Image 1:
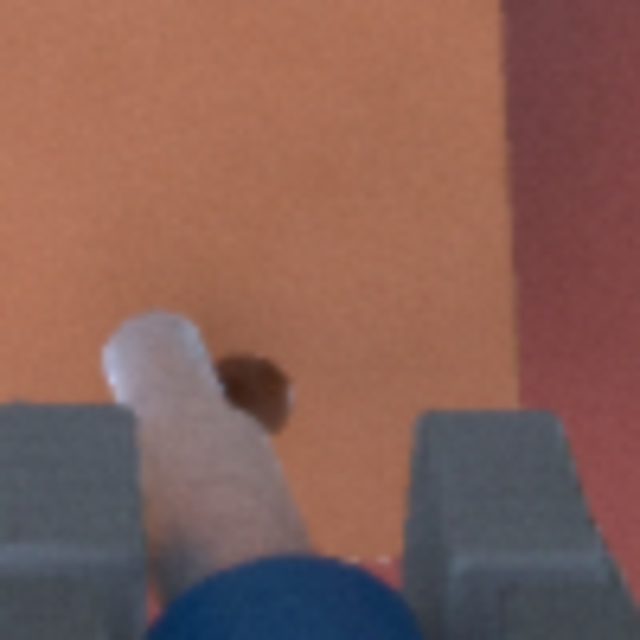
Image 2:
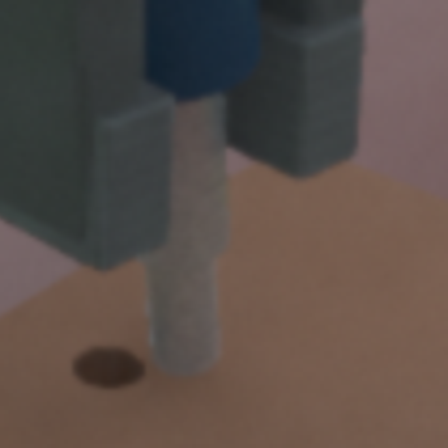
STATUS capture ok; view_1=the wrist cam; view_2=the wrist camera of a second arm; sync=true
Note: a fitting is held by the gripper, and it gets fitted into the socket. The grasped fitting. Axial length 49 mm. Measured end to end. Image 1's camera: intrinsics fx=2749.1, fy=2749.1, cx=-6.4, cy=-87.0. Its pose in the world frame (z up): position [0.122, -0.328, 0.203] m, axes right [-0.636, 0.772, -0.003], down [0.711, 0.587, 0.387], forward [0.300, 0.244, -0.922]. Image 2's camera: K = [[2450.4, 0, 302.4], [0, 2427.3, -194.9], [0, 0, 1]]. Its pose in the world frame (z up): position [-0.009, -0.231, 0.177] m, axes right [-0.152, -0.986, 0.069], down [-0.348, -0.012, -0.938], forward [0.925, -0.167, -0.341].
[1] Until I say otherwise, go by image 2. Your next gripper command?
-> Swing the fitting's rear end 6 deg to the right and 6 deg further from the camera, pivoting on its tip. Shift the fitting 7.2 mm to the left and 1.6 mm nearer to the camera. Then push it straight in.
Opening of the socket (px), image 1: [242, 400]
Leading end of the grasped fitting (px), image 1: [152, 352]
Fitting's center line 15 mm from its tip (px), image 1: [201, 483]
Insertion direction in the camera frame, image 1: [0.00, -0.39, 0.92]
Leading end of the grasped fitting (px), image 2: [186, 355]
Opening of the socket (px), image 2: [108, 366]
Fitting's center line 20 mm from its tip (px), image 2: [174, 182]
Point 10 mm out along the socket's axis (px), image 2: [113, 275]
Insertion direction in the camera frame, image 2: [-0.07, 0.94, 0.34]
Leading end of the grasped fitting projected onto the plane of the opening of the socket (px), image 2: [185, 360]
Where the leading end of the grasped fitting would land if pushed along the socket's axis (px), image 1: [152, 347]
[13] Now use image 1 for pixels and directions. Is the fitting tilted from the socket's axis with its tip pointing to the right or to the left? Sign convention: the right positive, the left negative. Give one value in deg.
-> -8
